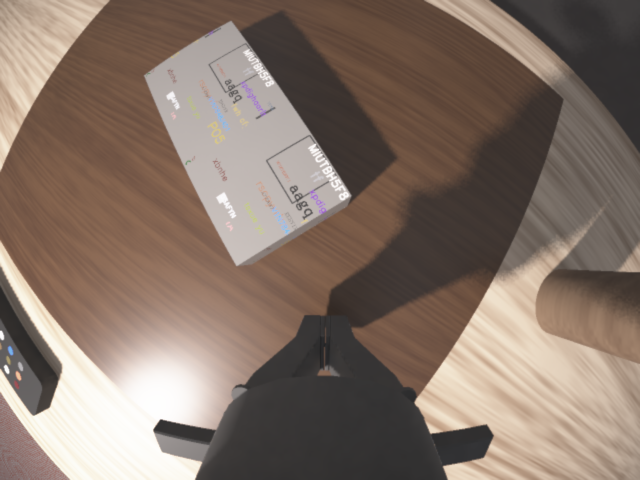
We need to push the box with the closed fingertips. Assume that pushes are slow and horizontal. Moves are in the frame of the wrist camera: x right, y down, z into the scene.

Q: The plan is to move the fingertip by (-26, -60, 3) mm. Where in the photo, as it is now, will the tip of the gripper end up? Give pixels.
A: (268, 201)

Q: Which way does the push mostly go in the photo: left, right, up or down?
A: up

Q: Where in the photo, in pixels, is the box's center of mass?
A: (236, 132)

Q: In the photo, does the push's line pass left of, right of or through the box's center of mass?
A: Through it

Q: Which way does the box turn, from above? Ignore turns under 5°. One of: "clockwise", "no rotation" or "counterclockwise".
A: no rotation

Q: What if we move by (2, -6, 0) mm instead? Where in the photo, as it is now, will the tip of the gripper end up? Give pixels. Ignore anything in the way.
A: (329, 319)

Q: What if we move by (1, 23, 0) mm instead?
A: (326, 375)

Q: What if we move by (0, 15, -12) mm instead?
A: (325, 370)
